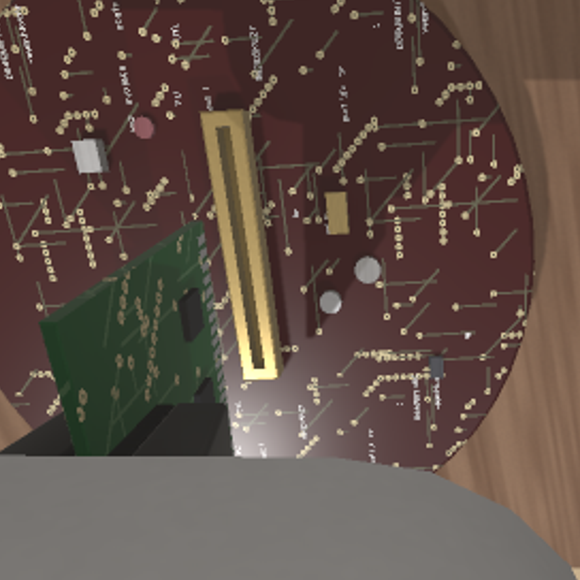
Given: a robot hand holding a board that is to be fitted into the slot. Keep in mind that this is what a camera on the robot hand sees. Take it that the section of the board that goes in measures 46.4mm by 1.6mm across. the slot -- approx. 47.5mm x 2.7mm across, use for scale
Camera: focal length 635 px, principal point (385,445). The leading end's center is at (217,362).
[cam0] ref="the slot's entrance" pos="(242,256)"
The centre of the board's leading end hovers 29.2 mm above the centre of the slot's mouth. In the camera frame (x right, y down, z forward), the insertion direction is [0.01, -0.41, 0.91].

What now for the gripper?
Swing the board's rear end 6° up in the image, pivoting on its leading end. Roll it 4° counterclockwise, as seen from its rear end. Move the board 0.8 mm left and 13.7 mm up in the image. Then slide it straight in.
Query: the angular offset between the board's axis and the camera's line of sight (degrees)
27
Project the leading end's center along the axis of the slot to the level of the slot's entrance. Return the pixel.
(252,323)
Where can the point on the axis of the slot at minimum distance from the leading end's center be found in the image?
(203,280)
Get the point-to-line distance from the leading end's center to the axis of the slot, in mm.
13.7
